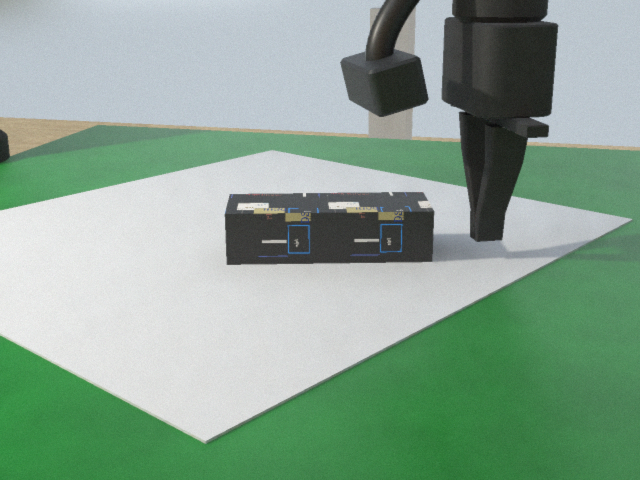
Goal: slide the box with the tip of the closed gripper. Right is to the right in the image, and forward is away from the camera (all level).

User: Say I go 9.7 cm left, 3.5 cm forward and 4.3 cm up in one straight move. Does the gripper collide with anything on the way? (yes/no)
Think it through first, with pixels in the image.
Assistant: Path of the gripper's tip: [486, 238] to [311, 148]
Height above the table: 1.1 cm to 5.4 cm
After 2.7 cm, a finger hits the box at [427, 201].
Answer: yes
